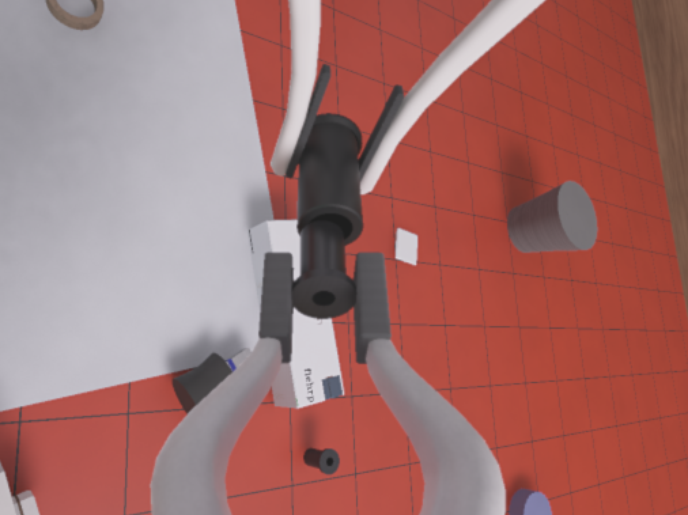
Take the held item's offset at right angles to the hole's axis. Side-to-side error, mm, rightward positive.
-2.0 mm

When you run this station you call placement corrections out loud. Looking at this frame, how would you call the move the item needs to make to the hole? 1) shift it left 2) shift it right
2

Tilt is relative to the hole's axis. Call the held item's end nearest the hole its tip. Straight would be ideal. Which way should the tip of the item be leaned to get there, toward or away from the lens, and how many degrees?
Toward the lens, 7°

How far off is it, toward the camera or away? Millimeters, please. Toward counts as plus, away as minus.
-1.7 mm

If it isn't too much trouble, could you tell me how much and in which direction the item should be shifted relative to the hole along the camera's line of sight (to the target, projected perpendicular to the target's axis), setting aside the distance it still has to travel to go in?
1.7 mm toward the camera

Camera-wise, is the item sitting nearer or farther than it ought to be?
farther
